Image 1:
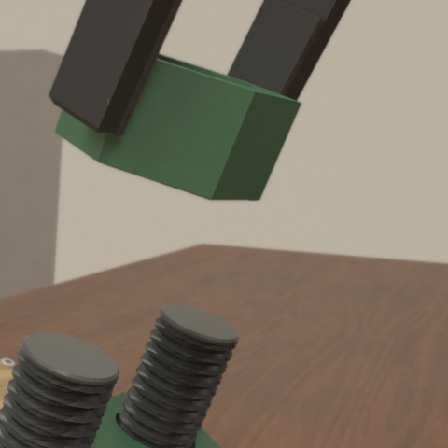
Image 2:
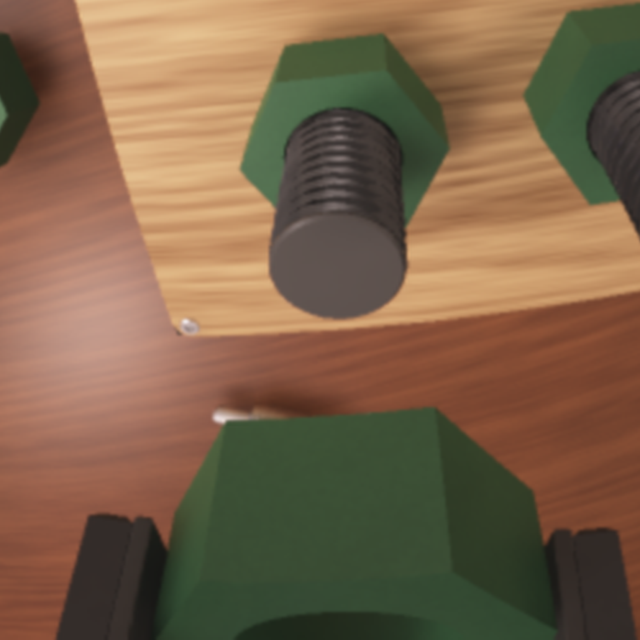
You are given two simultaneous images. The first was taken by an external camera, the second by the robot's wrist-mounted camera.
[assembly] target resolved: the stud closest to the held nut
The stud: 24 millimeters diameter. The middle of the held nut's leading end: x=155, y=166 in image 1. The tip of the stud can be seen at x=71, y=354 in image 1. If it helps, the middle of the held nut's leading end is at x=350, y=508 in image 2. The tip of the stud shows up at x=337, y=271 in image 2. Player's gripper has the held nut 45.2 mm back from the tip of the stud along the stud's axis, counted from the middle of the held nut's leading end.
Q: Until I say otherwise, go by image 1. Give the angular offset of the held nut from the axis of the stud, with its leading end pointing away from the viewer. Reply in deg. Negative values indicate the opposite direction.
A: -1
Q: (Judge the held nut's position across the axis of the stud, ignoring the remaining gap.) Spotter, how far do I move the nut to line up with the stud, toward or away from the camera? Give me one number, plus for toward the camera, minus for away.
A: +1.4 mm
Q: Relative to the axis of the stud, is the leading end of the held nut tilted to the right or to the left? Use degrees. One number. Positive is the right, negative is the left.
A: -1
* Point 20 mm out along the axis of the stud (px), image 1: x=99, y=273
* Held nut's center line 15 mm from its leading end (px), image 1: x=182, y=94
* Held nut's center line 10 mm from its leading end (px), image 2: x=350, y=576
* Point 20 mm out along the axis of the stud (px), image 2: x=332, y=357
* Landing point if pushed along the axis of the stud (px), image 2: x=356, y=281
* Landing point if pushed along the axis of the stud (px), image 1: x=87, y=357
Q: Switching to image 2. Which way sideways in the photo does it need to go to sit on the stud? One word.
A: left
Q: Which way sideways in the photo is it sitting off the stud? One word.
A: right
